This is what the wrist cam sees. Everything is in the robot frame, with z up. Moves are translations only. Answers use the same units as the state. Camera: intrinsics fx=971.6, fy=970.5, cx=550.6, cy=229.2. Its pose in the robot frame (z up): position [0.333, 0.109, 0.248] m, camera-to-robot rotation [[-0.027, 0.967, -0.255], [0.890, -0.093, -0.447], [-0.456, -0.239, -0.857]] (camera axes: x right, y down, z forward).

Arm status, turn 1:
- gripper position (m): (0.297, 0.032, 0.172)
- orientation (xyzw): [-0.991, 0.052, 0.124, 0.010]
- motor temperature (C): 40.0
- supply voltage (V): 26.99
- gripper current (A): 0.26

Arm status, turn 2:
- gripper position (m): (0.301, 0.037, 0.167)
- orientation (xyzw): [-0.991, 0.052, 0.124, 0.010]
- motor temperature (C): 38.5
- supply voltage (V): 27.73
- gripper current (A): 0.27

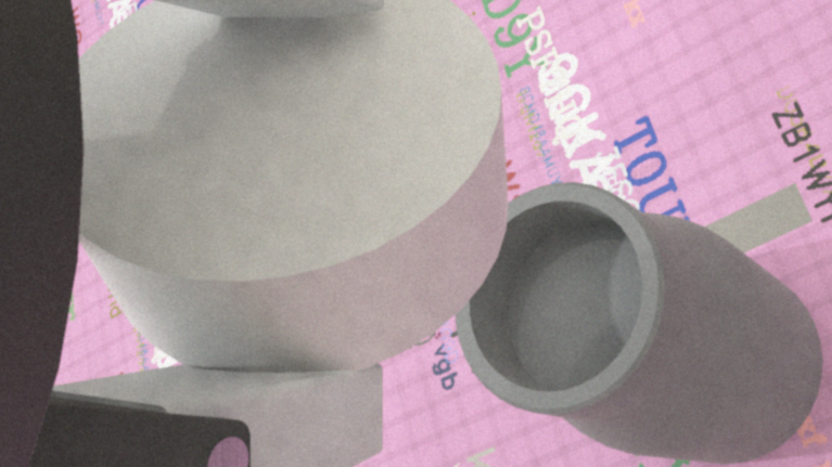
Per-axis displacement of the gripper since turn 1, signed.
(0.004, 0.005, -0.005)

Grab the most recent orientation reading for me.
[-0.991, 0.052, 0.124, 0.010]
